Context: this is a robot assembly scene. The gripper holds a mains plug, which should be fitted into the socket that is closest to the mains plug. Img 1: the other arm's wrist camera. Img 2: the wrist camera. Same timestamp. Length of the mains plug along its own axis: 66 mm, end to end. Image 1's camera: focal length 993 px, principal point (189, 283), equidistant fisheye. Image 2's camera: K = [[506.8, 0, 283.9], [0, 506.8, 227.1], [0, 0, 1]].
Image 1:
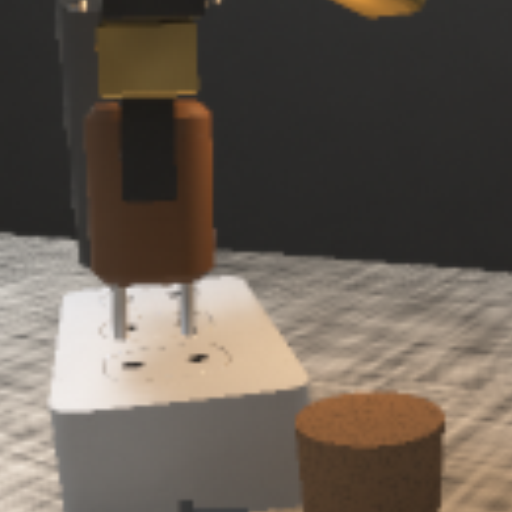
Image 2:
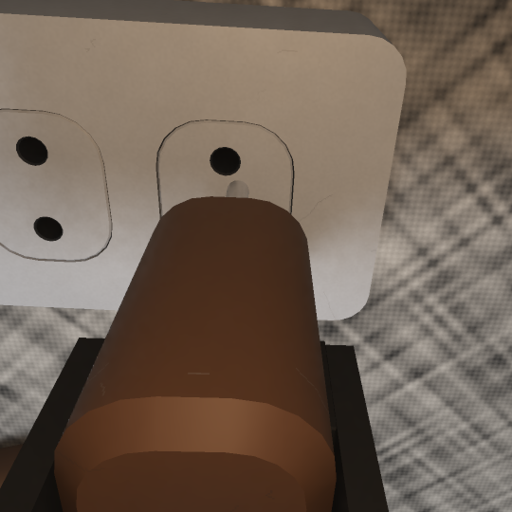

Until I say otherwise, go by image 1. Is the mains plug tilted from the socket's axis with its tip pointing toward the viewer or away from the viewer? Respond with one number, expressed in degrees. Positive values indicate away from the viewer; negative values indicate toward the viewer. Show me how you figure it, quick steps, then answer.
If it were straight, the mains plug would be seen about 74° from end-on
It's seen about 73° from end-on
Its back end leans 74 - 73 = 1° toward the viewer, so its tip points away from the viewer
=> 1
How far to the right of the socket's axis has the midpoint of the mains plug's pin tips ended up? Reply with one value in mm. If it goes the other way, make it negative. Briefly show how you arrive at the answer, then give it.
Tip at (154, 337), socket at (165, 361)
Gap along the axis ≈ 8.5 mm
Pushed straight in, it lands at (157, 366)
Its miss has a component of 8.2 px to the left
Scale that way ≈ 3.49 px/mm
Offset = 8.2 / 3.49 = 2.3 mm
=> -2.3
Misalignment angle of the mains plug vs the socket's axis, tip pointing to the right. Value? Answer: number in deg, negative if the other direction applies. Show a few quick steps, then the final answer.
Tip at (154, 337)
30 mm back along its center line: (151, 233)
If it were straight, that would be at (145, 233)
The difference has a component of 5.9 px to the right
At about 3.63 px/mm, that's 5.9 / 3.63 = 1.6 mm
Its back end leans asin(1.6 / 30) = 3° that way, so its tip points to the left
=> -3
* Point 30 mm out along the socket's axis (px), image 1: (156, 259)
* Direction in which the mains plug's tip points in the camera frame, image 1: [0.03, 0.97, 0.24]
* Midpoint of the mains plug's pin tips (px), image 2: (237, 231)
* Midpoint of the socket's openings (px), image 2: (225, 201)
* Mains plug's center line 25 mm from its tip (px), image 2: (228, 301)
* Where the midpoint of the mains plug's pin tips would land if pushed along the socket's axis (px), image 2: (240, 212)
